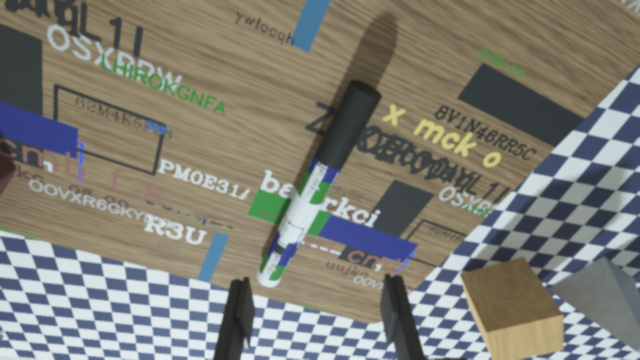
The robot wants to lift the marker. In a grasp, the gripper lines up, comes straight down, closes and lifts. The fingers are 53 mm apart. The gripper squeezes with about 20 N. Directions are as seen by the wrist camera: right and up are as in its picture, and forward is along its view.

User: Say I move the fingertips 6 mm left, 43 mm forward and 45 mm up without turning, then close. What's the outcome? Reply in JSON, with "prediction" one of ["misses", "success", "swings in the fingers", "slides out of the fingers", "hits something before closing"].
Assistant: {"prediction": "success"}

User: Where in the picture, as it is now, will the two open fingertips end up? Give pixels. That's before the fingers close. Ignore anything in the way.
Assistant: (257, 182) and (355, 180)

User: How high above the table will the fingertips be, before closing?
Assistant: 7 mm
